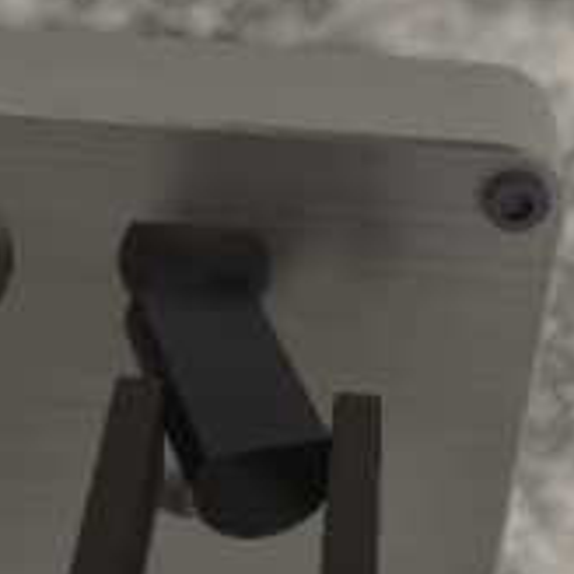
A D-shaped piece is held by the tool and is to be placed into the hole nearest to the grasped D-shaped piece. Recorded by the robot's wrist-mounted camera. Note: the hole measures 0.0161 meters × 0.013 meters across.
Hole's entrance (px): (193, 266)
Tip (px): (190, 315)
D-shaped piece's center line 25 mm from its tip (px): (260, 465)
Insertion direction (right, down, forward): [0.05, -0.65, 0.76]
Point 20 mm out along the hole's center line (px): (171, 382)
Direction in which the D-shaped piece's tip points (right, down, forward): [-0.31, -0.63, 0.71]
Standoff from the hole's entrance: 3.9 mm
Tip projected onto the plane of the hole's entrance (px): (194, 293)
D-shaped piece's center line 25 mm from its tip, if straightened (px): (160, 470)
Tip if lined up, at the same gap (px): (189, 287)
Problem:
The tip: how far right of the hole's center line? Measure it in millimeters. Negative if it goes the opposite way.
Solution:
0.6
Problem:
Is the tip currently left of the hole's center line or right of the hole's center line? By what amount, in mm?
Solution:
Right, 0.6 mm
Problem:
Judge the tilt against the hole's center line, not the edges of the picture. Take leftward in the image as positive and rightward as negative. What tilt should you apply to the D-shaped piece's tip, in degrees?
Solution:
-21°
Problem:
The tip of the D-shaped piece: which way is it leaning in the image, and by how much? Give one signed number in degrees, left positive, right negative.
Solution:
21°
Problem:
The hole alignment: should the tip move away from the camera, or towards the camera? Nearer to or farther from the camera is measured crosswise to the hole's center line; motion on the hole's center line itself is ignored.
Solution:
Towards
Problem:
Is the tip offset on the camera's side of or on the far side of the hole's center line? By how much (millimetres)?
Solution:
Far side, 3.3 mm
